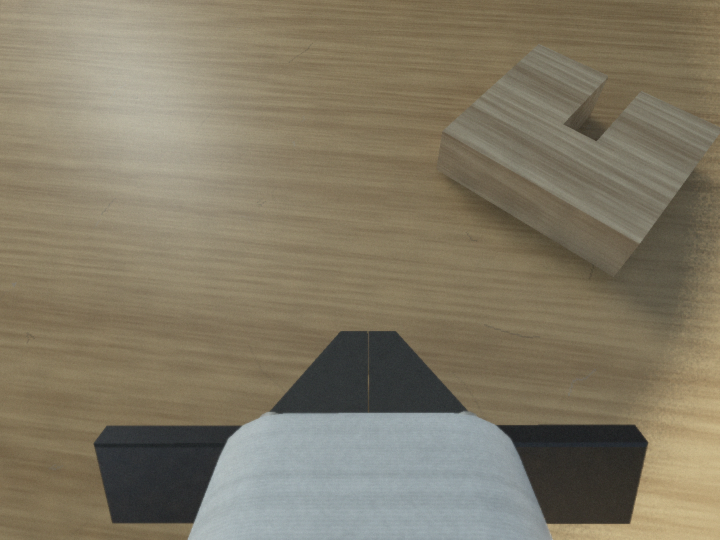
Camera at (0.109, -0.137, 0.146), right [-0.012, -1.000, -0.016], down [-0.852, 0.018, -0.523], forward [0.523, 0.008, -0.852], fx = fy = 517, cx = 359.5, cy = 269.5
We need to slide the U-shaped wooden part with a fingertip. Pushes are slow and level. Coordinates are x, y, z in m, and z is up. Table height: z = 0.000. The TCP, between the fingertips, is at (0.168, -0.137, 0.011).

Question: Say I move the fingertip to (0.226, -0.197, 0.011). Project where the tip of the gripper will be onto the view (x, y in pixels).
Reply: (539, 180)

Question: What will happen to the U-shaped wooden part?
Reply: It slides along with almost no turn.

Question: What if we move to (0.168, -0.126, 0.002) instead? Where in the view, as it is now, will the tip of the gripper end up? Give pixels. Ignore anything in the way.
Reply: (329, 354)

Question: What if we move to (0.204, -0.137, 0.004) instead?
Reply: (366, 250)

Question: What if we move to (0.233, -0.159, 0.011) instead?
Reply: (425, 167)
